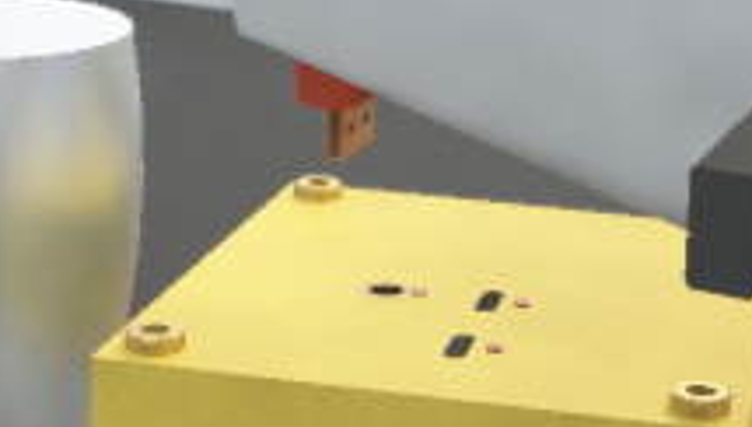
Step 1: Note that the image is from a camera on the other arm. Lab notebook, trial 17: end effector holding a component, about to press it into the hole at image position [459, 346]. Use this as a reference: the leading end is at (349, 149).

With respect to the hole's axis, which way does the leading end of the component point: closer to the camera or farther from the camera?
Farther

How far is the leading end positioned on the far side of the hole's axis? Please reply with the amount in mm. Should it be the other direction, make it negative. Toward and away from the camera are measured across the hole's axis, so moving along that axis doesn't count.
2.7

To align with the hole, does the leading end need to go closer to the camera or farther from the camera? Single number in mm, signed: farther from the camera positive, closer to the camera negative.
-2.7

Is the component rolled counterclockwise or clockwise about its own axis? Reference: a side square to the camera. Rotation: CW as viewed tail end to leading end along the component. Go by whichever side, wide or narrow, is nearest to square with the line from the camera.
Clockwise

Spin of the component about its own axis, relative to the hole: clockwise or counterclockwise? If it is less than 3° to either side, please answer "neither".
Clockwise

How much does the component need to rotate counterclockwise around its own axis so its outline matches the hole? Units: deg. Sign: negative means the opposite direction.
13.4
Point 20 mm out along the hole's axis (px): (466, 178)
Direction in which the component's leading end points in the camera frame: [-0.01, 0.90, 0.43]
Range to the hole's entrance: 24.5 cm
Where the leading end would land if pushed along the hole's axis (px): (344, 334)
